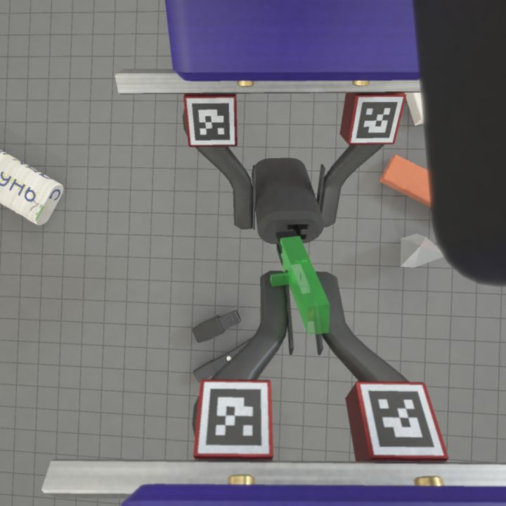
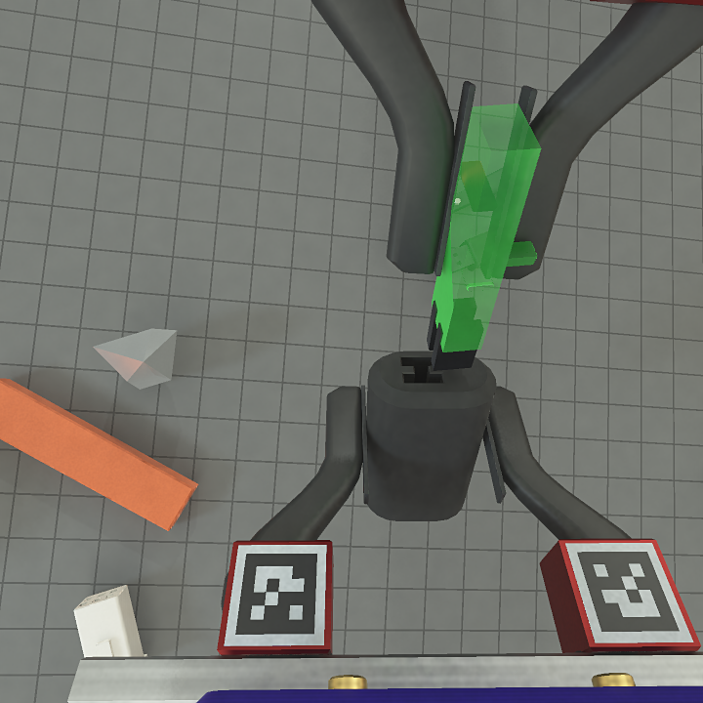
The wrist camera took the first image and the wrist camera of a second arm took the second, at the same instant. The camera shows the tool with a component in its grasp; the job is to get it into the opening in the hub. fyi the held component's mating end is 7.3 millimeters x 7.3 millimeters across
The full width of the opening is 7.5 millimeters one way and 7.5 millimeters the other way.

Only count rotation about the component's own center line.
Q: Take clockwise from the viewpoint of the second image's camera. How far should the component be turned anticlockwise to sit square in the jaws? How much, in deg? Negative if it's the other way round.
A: -6
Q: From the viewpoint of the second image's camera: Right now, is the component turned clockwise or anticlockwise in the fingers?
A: Anticlockwise
